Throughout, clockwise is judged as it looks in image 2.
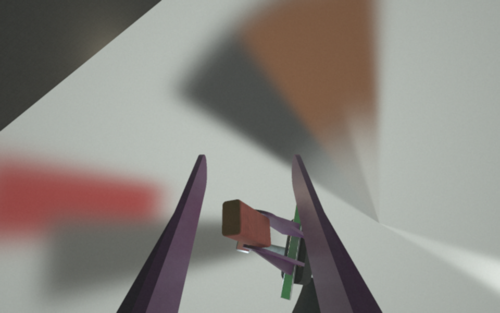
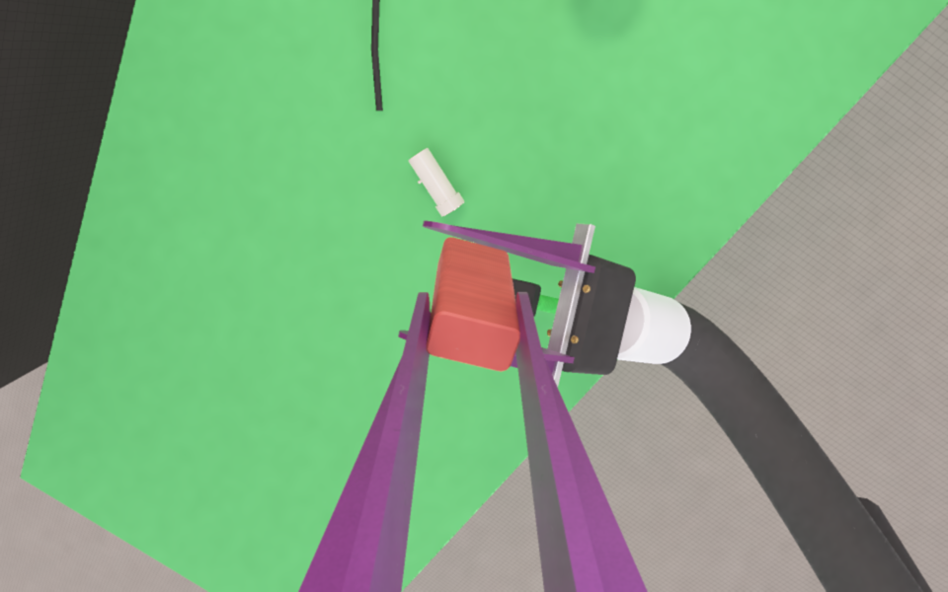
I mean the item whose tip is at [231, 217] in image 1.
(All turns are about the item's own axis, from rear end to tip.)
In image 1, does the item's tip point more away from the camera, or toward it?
toward

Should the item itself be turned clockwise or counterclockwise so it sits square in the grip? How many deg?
counterclockwise, 16°

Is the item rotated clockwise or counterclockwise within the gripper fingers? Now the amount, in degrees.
clockwise, 16°
